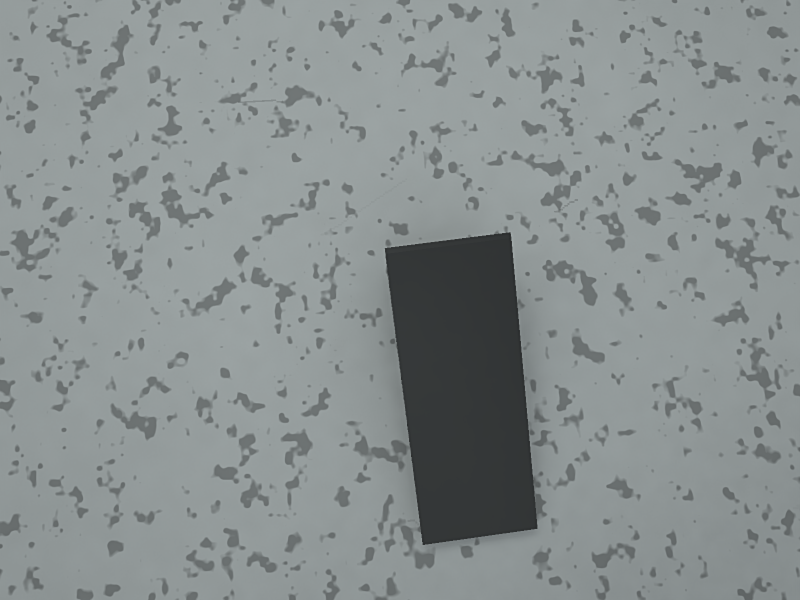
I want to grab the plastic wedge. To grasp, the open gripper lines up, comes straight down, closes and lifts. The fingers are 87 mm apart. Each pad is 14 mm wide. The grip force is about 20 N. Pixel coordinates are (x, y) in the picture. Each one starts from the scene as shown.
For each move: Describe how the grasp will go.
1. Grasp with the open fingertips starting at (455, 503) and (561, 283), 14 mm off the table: It slips out of the fingers as they lift.
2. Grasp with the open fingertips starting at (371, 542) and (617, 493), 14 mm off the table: The fingers miss it, and close on air.
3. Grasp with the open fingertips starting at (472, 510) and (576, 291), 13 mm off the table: It slips out of the fingers as they lift.
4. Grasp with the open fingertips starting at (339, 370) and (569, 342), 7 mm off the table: It's held firmly, and lifts cleanly.
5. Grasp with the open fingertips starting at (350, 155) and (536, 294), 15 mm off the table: A finger catches its edge, and pushes it aside.
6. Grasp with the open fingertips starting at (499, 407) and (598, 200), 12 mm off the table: A finger hits the plastic wedge on the way in.
